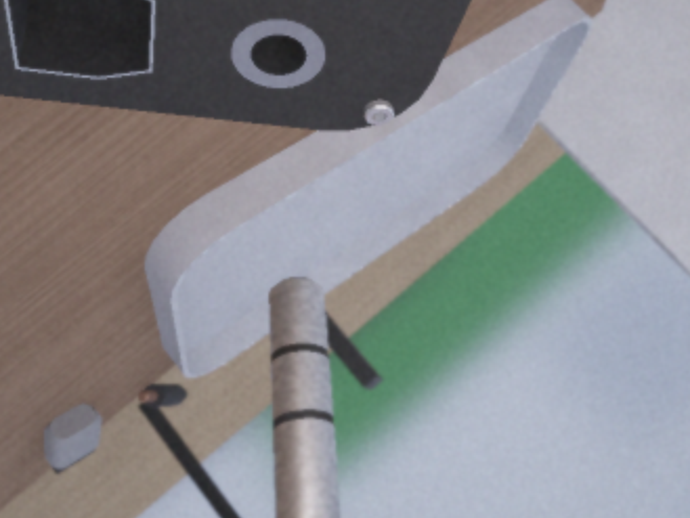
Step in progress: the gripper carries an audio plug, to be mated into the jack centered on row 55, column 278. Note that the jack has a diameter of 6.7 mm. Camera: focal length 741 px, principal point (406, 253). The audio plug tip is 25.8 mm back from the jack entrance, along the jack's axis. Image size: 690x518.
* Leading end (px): (296, 286)
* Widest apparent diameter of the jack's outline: 56 px
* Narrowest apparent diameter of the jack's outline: 41 px
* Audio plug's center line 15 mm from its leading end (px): (302, 407)
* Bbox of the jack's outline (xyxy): [250, 34, 306, 75]
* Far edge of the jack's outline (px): (280, 75)
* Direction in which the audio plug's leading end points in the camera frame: [-0.13, -0.83, 0.54]
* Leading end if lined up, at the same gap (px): (288, 235)
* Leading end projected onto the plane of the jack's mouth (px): (286, 117)
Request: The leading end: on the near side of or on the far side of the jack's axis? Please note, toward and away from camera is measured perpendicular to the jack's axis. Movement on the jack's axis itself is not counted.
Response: Far side
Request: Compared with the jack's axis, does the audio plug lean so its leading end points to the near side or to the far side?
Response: Far side
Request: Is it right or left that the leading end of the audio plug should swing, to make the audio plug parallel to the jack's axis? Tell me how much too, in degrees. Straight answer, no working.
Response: 0.2 degrees left
